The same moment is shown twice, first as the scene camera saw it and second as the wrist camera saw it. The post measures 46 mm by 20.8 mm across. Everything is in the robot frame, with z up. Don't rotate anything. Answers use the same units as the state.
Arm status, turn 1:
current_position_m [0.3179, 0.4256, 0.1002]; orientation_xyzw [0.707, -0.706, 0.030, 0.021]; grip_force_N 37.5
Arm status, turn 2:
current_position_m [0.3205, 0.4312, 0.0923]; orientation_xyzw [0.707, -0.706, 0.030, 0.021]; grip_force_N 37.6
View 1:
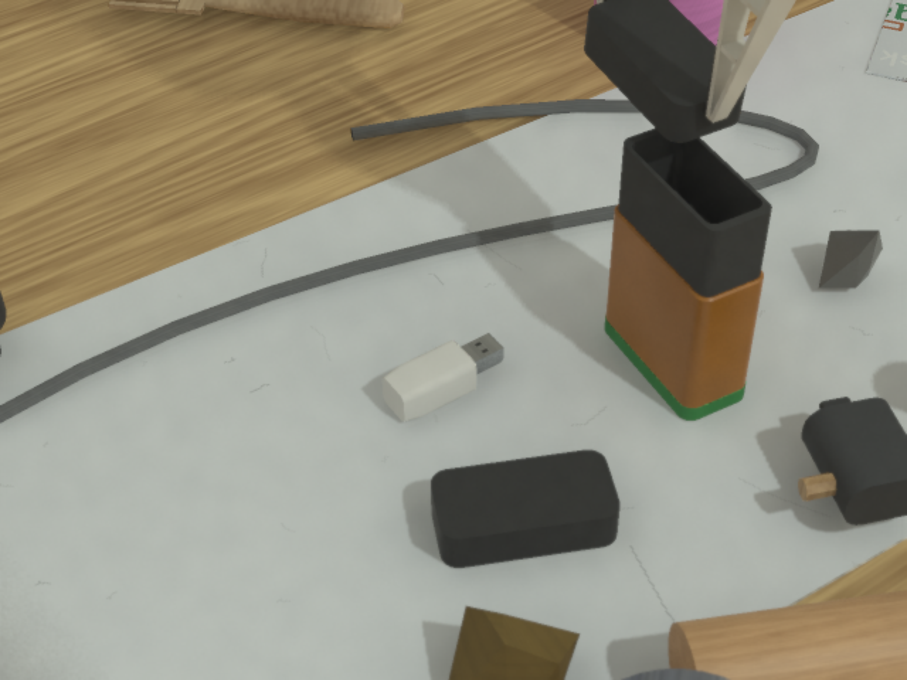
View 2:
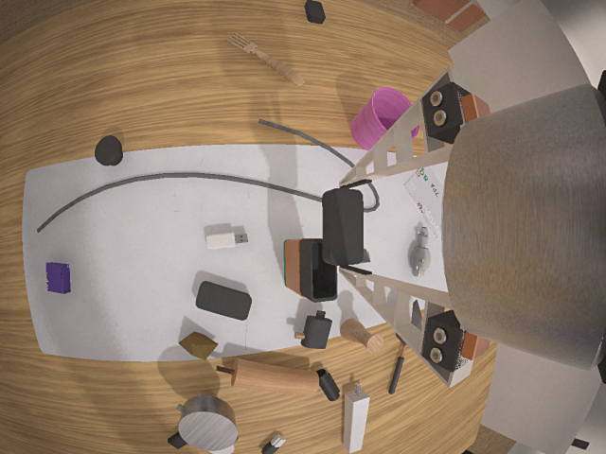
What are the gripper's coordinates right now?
[0.3205, 0.4312, 0.0923]
